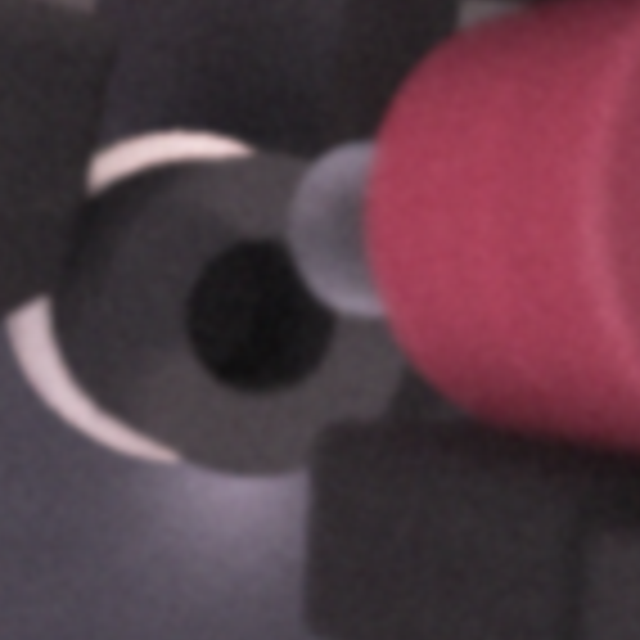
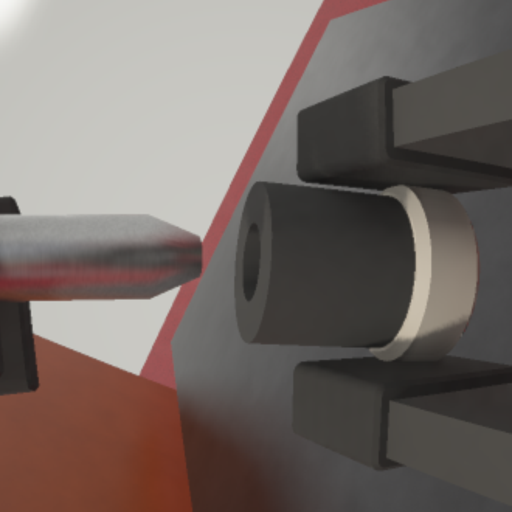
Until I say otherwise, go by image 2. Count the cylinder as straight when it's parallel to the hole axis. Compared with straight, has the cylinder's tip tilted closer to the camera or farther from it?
Farther from the camera.
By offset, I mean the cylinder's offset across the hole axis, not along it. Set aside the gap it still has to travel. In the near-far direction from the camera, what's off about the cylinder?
It's too near the camera.
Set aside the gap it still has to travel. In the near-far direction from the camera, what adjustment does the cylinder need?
Move it farther from the camera.
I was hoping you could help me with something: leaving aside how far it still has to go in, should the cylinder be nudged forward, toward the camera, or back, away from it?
back
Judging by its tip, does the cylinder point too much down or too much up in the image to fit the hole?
up
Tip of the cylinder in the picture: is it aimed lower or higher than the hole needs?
higher
